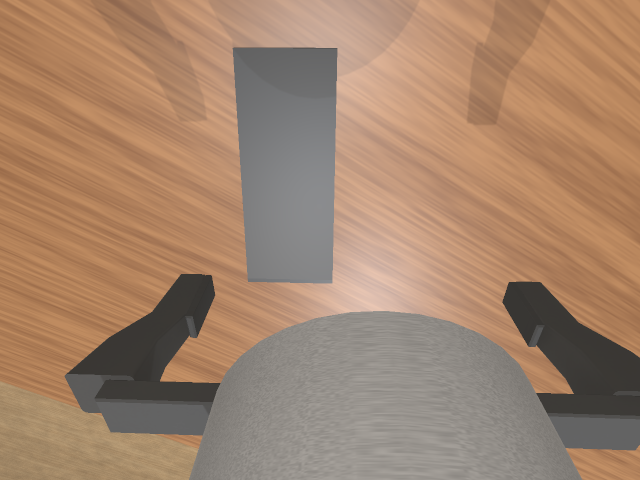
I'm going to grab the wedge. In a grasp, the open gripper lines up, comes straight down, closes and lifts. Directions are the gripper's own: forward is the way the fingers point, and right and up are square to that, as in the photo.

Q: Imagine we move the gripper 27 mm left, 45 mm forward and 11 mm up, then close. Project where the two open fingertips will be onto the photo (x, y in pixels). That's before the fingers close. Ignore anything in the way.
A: [179, 200] and [408, 204]

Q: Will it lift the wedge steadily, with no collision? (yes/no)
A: yes
